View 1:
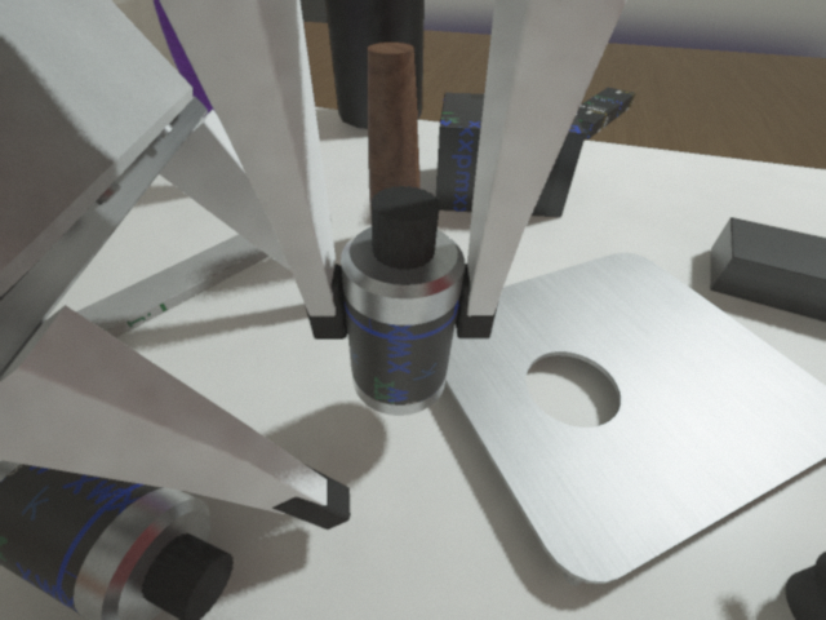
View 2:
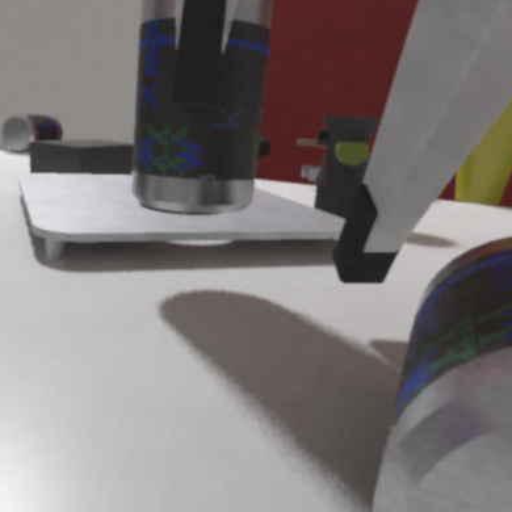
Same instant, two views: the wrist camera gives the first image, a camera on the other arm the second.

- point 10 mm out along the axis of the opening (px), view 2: [185, 177]
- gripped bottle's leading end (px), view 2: [190, 204]
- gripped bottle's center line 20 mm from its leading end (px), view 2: [197, 118]
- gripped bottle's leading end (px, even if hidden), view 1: [398, 378]
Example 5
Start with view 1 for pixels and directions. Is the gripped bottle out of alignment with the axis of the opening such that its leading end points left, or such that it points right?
left
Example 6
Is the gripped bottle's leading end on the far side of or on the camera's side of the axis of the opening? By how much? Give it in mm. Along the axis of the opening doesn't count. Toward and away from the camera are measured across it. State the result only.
camera's side, 23 mm
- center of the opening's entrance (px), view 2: [183, 206]
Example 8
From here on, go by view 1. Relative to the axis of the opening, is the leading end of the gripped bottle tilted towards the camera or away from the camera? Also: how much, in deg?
towards, 1°
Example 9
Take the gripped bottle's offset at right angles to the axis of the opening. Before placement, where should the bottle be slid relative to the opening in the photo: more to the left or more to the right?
It should be slid more to the right.
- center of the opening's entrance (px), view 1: [572, 386]
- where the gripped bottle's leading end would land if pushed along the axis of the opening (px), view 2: [187, 249]
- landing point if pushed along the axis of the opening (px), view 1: [399, 399]
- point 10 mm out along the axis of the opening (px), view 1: [581, 368]
